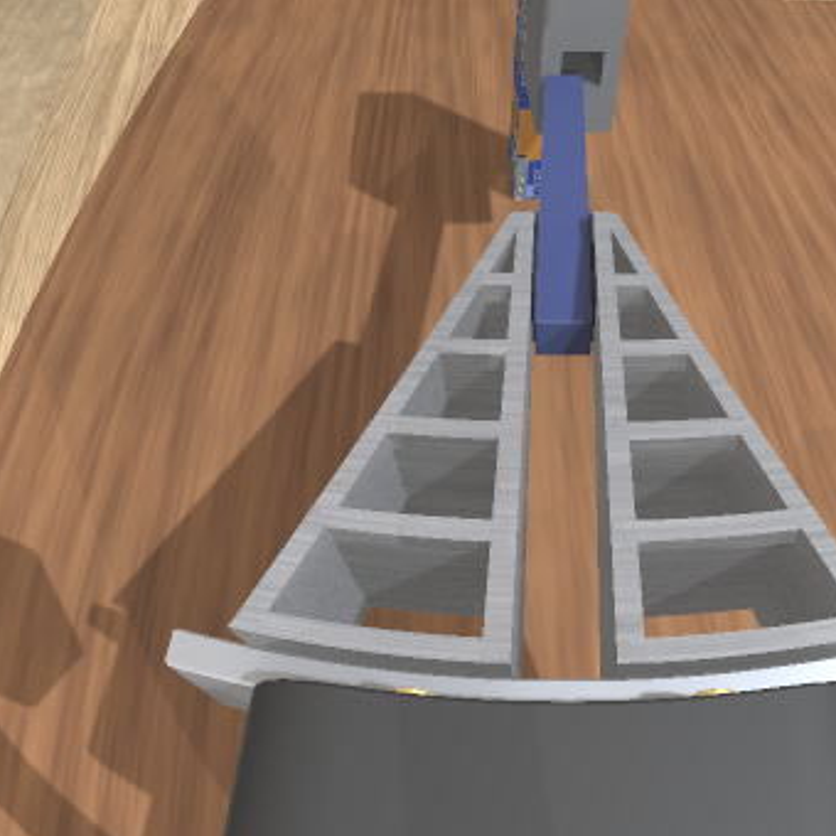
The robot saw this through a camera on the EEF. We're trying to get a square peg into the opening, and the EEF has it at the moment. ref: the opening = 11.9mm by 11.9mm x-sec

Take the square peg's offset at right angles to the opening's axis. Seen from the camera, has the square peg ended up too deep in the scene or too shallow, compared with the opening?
Too deep
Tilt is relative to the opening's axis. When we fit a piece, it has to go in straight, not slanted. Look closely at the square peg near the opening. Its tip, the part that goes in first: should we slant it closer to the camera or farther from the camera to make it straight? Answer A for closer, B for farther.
A
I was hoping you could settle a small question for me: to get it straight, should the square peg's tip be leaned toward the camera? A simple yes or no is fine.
Yes
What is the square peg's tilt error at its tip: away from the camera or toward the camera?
The tip is off by 5° away from the camera.
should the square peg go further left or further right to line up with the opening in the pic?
further right
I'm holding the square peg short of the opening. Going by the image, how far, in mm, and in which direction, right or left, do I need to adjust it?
7 mm, right
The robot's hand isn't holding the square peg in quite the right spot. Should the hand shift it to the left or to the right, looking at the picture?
It should shift it to the right.
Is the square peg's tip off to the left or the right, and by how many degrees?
The right, 8°
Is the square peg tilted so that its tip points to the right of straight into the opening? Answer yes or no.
yes
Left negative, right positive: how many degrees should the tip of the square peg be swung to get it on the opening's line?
-8°
